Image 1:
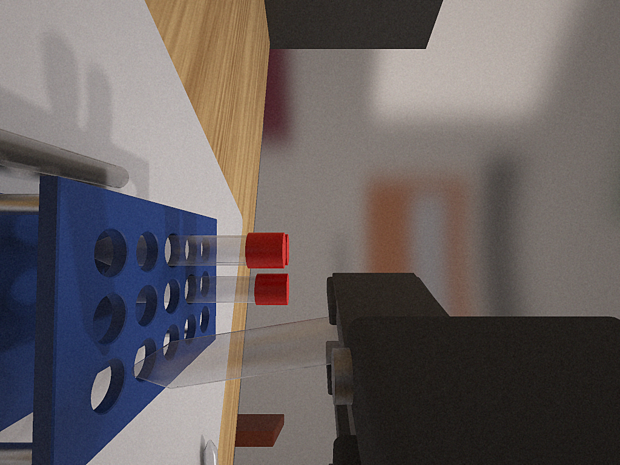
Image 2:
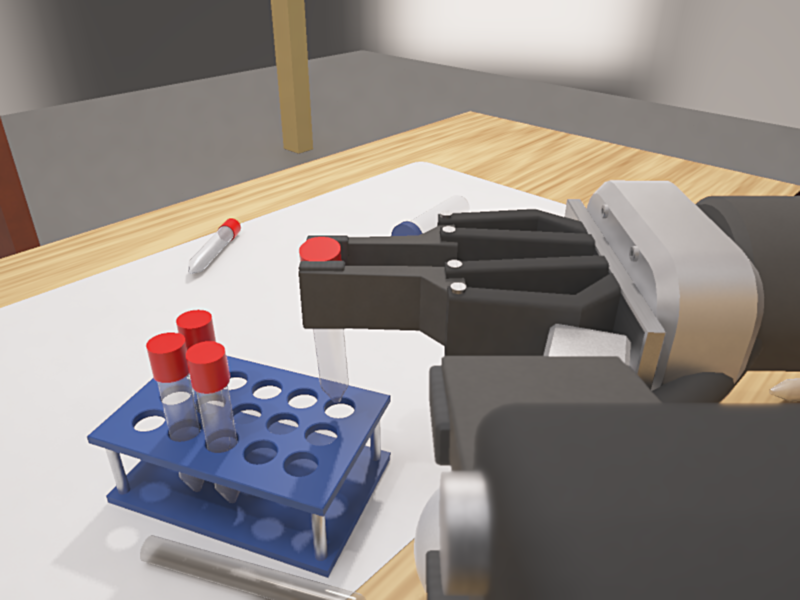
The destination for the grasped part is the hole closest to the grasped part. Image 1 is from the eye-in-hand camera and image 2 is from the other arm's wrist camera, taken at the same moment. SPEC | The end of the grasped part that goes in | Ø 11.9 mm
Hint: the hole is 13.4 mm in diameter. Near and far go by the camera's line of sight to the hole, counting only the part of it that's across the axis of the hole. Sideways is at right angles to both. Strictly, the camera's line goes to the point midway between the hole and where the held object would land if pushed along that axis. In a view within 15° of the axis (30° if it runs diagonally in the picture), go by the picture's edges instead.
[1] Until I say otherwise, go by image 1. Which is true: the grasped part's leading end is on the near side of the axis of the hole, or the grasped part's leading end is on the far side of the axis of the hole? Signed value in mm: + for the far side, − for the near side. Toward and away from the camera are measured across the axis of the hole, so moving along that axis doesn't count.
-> -2.6
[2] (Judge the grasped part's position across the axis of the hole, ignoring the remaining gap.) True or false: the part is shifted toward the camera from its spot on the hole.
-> True
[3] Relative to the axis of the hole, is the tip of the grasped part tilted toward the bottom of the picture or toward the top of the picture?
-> Down
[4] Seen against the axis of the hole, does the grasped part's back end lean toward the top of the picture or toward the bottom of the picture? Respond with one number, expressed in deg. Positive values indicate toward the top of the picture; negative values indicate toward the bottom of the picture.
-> 8
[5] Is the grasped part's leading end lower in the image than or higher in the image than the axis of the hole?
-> Higher
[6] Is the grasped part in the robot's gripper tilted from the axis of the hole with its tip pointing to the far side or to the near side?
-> Far side
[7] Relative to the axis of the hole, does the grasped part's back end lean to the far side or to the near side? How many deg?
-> Near side, 6°
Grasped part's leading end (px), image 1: (135, 370)
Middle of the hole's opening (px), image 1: (110, 384)
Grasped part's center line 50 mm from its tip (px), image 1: (317, 341)
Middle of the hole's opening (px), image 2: (339, 406)
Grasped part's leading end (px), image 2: (336, 400)
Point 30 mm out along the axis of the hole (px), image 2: (336, 350)
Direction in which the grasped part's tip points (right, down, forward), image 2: [0.01, 0.76, 0.65]
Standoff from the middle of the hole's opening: 7.2 mm
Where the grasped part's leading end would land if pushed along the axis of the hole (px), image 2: (337, 413)
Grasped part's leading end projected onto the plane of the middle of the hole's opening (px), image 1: (108, 370)
